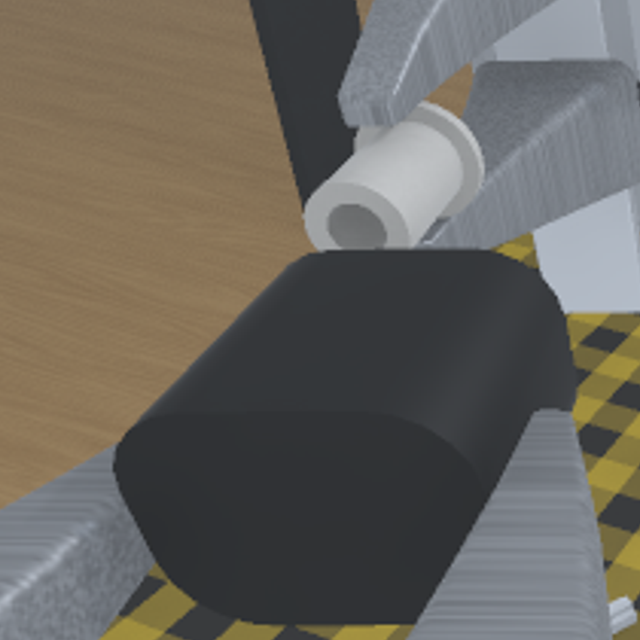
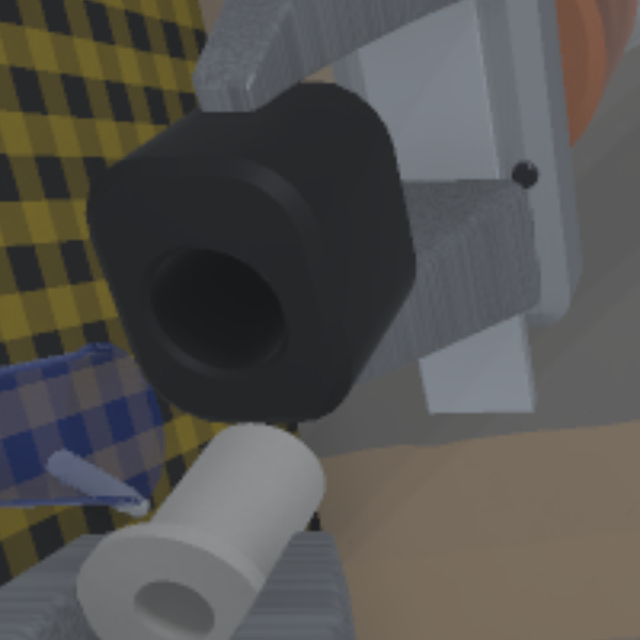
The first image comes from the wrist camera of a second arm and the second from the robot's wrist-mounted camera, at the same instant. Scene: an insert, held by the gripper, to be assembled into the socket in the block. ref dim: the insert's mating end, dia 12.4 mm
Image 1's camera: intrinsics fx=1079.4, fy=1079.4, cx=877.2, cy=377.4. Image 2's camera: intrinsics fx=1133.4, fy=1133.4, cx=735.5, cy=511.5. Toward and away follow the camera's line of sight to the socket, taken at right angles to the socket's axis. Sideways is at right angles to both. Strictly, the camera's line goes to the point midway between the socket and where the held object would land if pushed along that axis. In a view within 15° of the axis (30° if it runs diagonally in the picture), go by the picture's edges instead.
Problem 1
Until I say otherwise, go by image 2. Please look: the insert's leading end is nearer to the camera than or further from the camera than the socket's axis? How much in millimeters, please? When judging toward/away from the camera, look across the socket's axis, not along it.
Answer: further, 3 mm

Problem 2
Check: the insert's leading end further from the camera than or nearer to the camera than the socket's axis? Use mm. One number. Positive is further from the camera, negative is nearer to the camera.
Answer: 3

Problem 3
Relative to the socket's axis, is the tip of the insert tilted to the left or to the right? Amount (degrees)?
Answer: 0.0°
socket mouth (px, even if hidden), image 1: (427, 347)
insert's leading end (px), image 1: (357, 230)
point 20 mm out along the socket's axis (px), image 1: (480, 265)
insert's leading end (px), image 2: (265, 473)
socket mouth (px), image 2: (214, 314)
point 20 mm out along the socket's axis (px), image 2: (132, 404)
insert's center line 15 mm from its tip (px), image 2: (208, 560)
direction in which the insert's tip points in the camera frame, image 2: [0.02, -0.57, 0.82]
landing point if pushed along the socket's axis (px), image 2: (310, 405)
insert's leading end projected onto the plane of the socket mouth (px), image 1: (304, 288)
